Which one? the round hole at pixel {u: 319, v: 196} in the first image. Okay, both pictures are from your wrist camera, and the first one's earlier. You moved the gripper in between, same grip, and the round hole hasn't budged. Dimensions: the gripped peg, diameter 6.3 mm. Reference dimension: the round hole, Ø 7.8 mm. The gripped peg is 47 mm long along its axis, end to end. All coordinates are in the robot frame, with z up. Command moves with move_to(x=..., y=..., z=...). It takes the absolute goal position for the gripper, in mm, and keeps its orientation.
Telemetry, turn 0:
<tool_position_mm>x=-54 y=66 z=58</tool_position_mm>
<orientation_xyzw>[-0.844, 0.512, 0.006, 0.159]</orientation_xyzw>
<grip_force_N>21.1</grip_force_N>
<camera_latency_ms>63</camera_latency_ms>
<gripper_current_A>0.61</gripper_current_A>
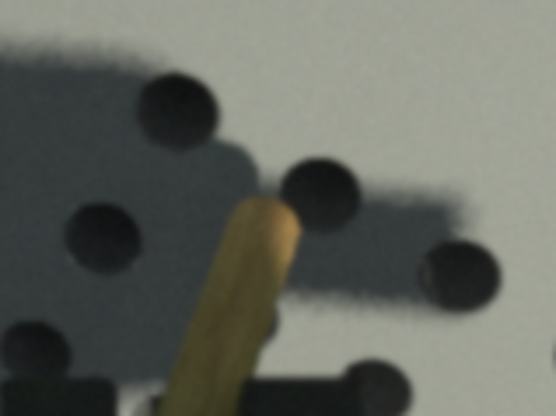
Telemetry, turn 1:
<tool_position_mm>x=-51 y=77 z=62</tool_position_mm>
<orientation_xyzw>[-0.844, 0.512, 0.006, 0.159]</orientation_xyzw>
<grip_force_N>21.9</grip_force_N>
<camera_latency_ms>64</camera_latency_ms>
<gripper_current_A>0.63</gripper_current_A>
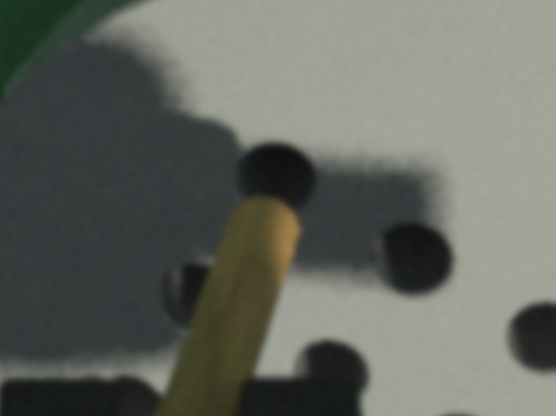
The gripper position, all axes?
x=-51 y=77 z=62
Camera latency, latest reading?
64 ms
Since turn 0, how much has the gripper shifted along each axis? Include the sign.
x=3 y=11 z=4
